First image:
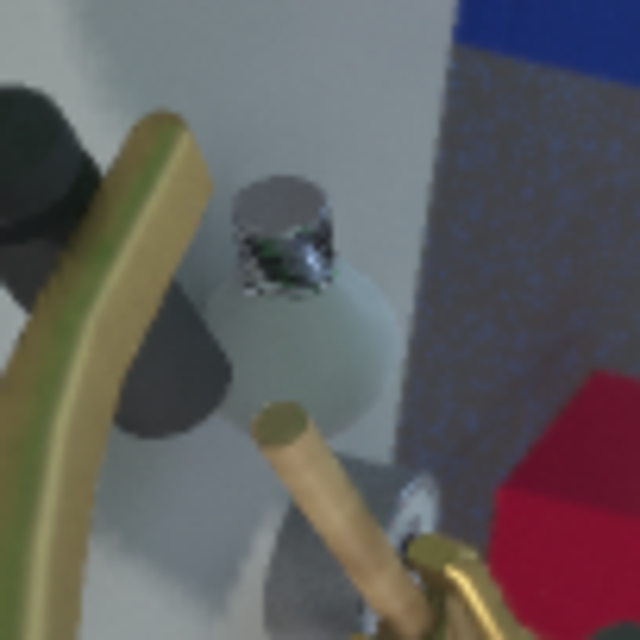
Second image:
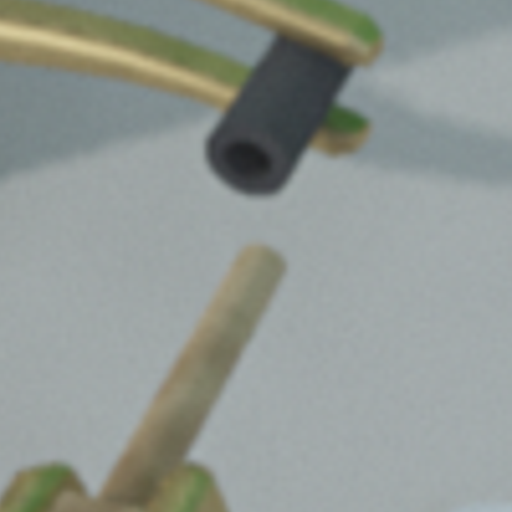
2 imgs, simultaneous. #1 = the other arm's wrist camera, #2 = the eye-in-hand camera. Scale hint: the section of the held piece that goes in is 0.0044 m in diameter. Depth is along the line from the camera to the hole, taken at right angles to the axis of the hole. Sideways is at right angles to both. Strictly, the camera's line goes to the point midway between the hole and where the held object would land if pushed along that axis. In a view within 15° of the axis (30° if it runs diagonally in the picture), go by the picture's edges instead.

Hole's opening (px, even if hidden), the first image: [169, 387]
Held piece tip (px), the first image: [276, 421]
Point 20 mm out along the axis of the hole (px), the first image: [269, 520]
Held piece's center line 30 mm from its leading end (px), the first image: [389, 588]
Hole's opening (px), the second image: [247, 161]
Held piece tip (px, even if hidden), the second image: [264, 259]
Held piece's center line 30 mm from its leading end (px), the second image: [147, 468]
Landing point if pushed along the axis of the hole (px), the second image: [311, 175]
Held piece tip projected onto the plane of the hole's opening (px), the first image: [204, 313]
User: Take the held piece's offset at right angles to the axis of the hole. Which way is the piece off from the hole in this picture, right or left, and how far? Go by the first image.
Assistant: Right, 5 mm
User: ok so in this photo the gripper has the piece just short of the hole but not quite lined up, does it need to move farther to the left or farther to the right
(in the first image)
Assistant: farther to the left
